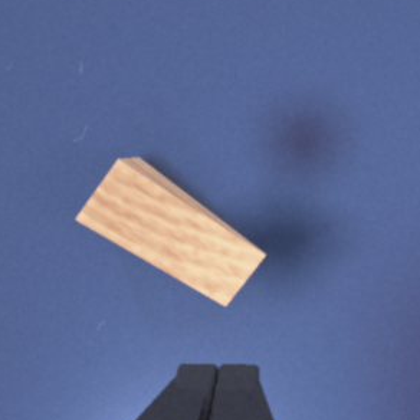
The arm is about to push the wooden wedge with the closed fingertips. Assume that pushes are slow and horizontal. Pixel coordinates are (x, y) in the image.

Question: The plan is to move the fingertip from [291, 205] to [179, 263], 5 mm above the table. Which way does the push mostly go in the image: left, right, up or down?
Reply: left

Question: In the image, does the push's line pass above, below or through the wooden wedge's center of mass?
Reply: Below it

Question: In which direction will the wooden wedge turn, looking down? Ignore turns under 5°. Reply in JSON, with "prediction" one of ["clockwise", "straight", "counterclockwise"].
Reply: {"prediction": "clockwise"}
